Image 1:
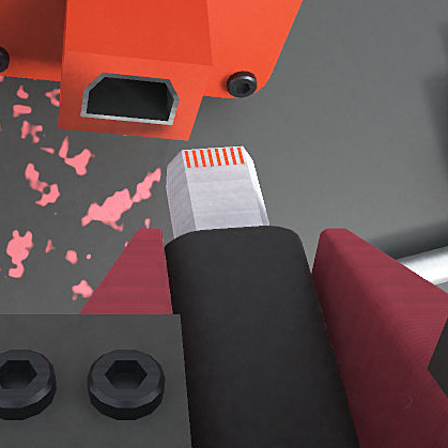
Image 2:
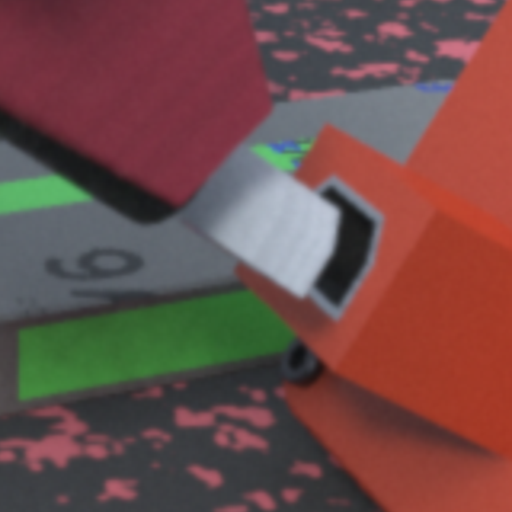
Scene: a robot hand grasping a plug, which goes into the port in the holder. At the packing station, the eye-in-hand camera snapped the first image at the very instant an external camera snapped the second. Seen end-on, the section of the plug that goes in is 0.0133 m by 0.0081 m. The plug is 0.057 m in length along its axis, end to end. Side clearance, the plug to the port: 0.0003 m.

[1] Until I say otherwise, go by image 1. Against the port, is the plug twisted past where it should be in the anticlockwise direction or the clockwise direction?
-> anticlockwise

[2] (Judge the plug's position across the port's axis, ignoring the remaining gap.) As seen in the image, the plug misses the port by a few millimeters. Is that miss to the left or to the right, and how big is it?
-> To the right, 12 mm

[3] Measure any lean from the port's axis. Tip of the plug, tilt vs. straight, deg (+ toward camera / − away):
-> -5°

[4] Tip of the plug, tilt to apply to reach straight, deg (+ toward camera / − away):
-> 5°

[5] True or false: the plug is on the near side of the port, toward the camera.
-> False

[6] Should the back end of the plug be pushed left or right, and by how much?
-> Left, 5°

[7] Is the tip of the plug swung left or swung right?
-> It's swung left.
